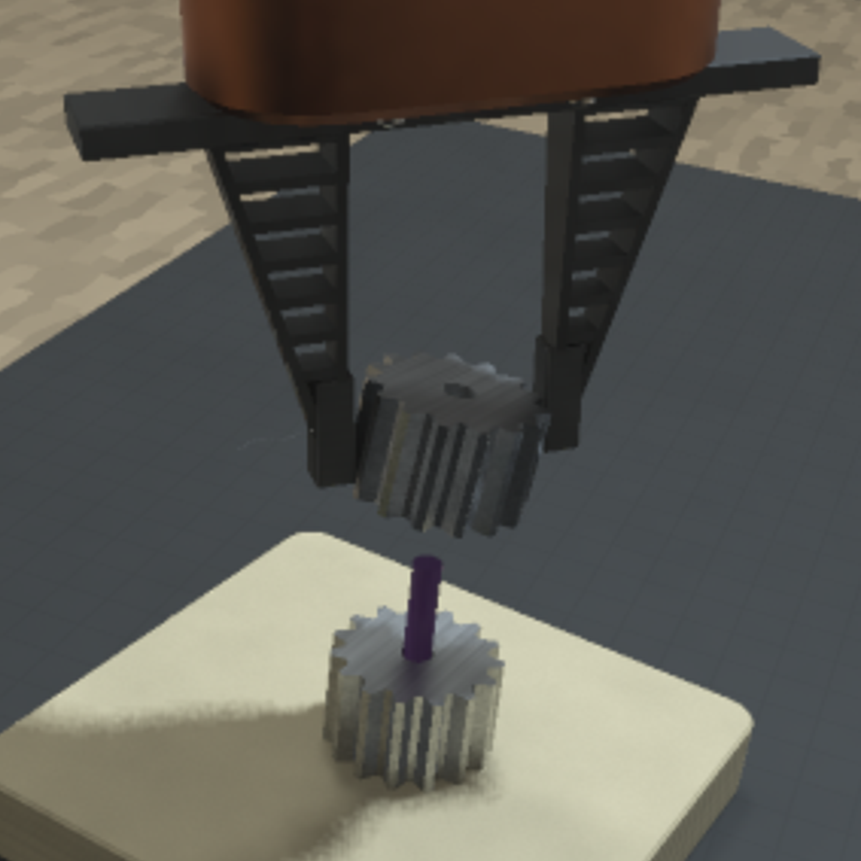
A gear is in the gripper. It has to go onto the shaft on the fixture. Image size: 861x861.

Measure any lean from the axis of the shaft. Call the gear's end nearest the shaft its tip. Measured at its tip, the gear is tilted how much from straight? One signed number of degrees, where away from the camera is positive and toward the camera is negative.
-3°
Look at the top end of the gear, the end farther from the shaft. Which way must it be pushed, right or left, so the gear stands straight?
Left
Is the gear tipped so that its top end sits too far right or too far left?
right
